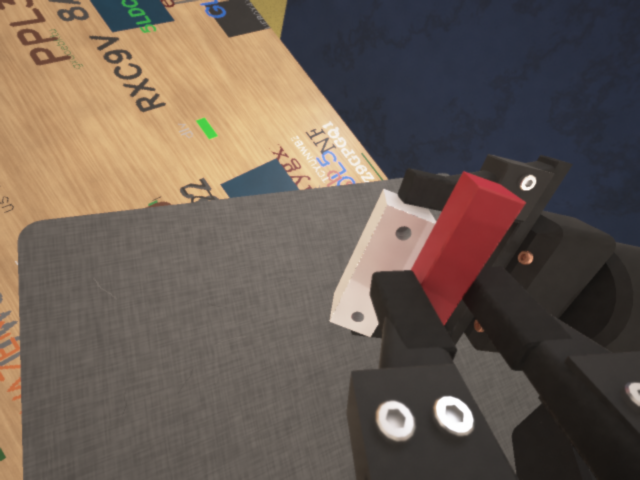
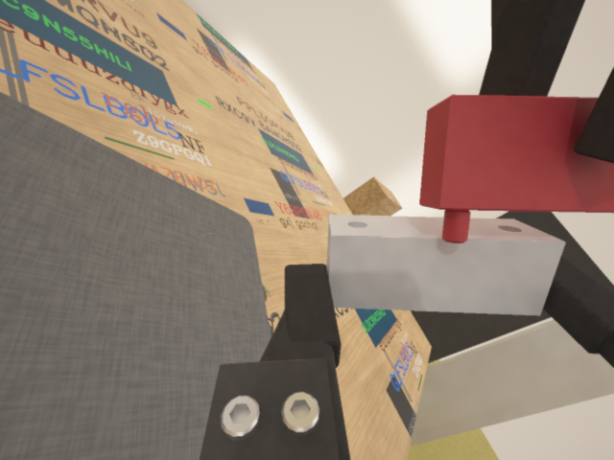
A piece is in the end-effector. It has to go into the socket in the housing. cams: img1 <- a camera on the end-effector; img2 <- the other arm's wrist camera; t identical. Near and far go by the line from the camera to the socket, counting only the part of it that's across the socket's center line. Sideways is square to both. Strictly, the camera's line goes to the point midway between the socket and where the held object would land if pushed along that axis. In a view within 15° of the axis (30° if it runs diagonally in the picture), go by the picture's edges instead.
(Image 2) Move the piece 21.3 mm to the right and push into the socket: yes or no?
No. That move goes the wrong way. Swing the piece's back end 5.3° to the right and 8.2° toward the viewer, pivoting on its leading end. Turn it 2.5° clockwise, as seen from its back end. Shift the piece 21.3 mm to the left. Then slide it straight in.
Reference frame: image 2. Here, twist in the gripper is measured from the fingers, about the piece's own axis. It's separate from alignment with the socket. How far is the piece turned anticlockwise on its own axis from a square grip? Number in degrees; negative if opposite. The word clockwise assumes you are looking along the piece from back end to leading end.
-18.2
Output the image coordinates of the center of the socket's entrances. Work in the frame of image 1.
[378, 278]
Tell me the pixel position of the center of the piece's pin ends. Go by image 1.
[435, 247]
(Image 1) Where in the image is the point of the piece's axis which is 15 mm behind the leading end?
[438, 267]
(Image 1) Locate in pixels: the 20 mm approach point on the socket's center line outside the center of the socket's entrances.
[381, 316]
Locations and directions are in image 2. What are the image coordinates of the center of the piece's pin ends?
[543, 243]
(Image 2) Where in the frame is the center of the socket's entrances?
[432, 226]
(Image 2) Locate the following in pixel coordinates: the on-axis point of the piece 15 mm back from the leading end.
[555, 169]
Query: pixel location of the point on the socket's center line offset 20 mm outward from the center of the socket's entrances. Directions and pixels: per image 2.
[447, 141]
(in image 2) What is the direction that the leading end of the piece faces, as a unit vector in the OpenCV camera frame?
[-0.02, 0.99, 0.17]
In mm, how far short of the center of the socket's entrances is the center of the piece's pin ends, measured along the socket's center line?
0.5 mm
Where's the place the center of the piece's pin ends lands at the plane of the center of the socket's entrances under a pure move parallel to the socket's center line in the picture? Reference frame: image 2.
[542, 245]
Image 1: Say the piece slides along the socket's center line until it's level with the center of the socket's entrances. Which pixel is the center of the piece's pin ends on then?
[434, 246]
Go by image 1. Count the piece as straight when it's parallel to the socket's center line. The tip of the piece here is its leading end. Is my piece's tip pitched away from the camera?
Yes.
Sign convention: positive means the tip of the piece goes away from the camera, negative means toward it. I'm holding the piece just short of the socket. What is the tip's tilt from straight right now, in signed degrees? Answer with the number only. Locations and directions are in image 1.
6.0
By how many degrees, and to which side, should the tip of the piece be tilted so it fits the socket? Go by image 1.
7.6° to the left
